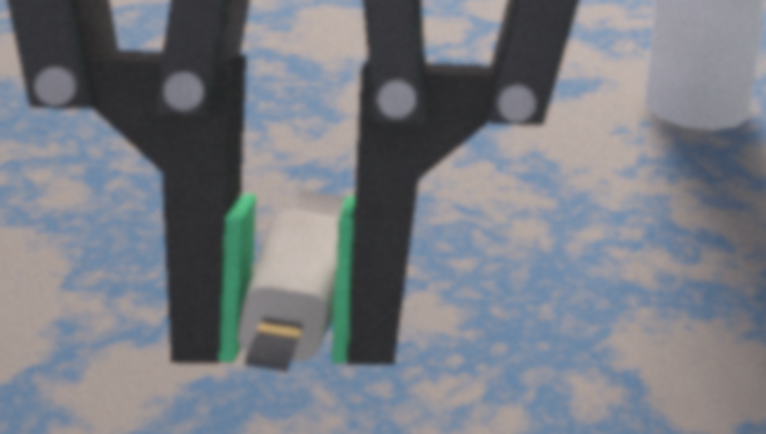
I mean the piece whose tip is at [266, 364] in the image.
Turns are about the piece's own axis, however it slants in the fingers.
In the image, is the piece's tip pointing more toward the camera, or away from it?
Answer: Toward
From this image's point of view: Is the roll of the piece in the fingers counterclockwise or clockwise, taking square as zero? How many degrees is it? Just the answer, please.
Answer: 8.7° clockwise
